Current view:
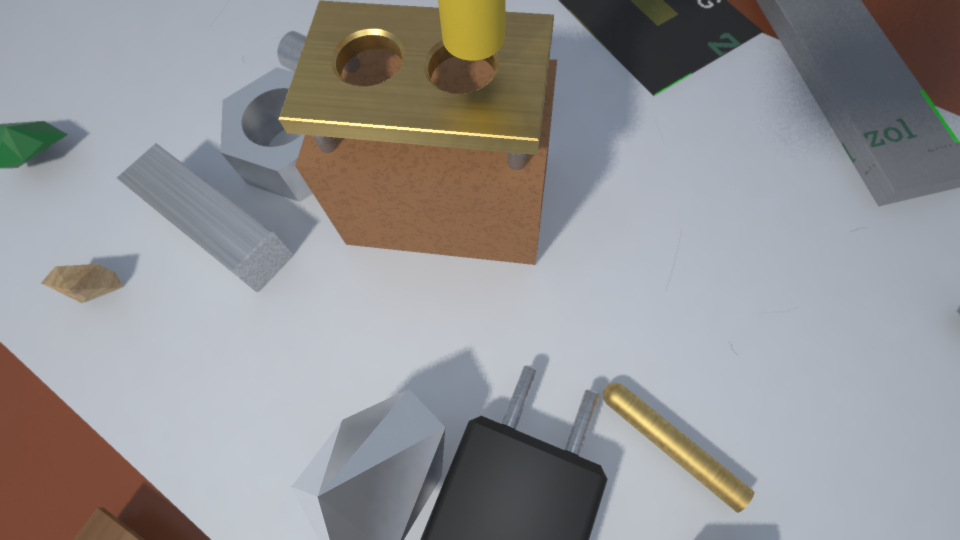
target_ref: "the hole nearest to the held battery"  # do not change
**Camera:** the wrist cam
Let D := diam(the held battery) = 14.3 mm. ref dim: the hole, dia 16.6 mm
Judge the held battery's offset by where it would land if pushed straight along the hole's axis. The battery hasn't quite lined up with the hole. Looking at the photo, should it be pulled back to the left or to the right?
It should be pulled back to the left.
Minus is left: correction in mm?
-3.5 mm
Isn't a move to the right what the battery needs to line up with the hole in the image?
No
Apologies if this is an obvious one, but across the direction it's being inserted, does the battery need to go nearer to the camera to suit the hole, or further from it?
further
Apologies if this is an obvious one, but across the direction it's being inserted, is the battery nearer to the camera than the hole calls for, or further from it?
nearer
